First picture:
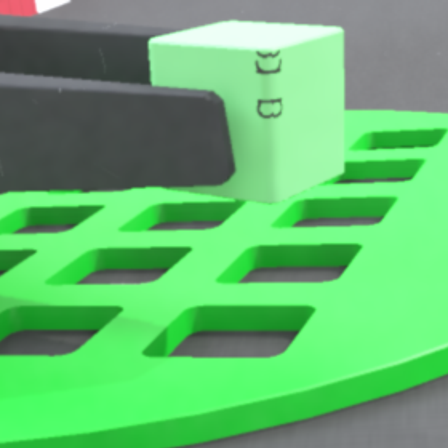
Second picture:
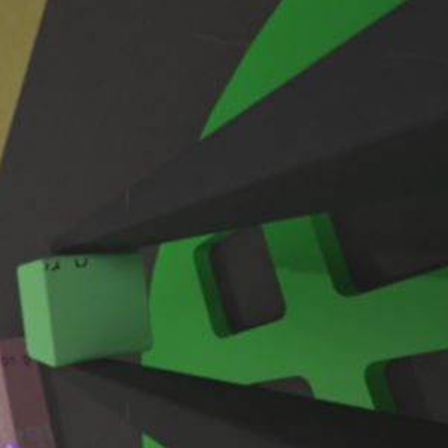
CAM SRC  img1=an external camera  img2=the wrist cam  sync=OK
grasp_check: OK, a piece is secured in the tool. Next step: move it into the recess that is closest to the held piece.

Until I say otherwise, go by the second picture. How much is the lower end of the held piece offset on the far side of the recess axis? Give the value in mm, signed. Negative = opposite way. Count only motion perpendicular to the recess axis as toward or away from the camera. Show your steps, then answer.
The second picture: leading end at (125, 299), recess at (234, 279)
The first picture: leading end at (253, 180), recess at (231, 330)
Let g be the gap along the axis, d the offset away from the second picture's camera, and s the offset downward in the second picture
s ≈ 2.2 mm
In the second picture it looks 27.9 mm out along the axis: 0.76 g + 0.65 d - 0.01 s = 27.9
In the first picture it looks 27.4 mm out along the axis: 0.94 g - 0.19 d + 0.28 s = 27.4
Solving: g = 30.1 mm, d = 7.8 mm
=> +7.8
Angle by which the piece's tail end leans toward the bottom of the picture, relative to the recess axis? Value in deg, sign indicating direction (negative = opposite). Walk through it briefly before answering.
Leading end at (125, 299)
20 mm back along its center line: (57, 309)
If it were straight, that would be at (59, 307)
The difference has a component of 1.4 px toward the bottom of the picture
At about 3.74 px/mm, that's 1.4 / 3.74 = 0.4 mm
Its tail end leans asin(0.4 / 20) = 1° that way, so its leading end points toward the top of the picture
=> +1
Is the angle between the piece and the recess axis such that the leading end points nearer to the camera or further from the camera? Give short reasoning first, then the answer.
Leading end at (125, 299)
20 mm back along its center line: (57, 309)
If it were straight, that would be at (59, 307)
The difference has a component of 2.2 px further from the camera
At about 1.41 px/mm, that's 2.2 / 1.41 = 1.6 mm
Its tail end leans asin(1.6 / 20) = 5° that way, so its leading end points nearer to the camera
=> nearer
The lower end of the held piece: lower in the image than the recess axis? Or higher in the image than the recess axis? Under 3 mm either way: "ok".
ok
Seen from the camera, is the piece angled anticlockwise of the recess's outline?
No
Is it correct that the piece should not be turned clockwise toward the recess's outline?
Yes
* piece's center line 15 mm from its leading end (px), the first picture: (250, 99)
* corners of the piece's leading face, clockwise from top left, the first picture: (157, 188), (234, 158), (345, 172), (274, 205)
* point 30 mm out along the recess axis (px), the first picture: (211, 182)
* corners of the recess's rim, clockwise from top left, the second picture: (190, 249), (256, 207), (290, 317), (215, 341)
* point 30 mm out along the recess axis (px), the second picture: (140, 290)
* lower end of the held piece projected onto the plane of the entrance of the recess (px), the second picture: (216, 289)
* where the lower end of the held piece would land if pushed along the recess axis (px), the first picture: (270, 329)
